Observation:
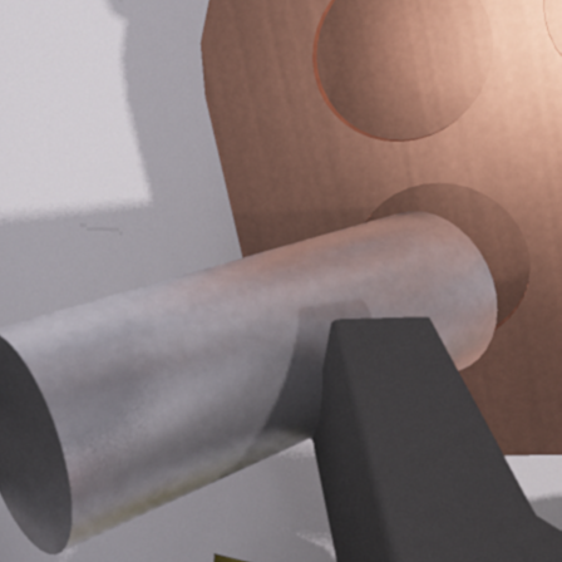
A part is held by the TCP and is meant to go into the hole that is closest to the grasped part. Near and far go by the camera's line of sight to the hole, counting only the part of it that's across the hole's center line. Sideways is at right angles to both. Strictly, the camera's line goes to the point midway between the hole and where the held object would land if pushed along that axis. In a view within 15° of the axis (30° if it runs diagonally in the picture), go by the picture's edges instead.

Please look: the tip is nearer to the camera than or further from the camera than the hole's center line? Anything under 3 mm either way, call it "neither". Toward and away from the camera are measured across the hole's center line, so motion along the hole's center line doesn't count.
neither
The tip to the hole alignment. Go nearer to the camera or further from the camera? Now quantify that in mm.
1.8 mm nearer
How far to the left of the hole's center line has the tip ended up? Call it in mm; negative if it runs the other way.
0.0
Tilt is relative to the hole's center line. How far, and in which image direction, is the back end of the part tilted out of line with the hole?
26° to the left
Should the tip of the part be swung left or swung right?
It should be swung left.
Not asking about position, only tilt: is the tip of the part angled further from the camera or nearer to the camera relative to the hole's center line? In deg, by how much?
15 degrees nearer
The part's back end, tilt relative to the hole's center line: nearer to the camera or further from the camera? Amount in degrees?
15 degrees further
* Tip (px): x=423, y=292
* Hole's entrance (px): x=438, y=265
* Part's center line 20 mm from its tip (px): x=270, y=348
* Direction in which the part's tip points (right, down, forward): [0.82, -0.23, 0.52]
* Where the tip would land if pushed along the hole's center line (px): x=430, y=280
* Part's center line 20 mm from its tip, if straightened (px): x=382, y=369
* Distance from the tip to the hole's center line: 1.8 mm
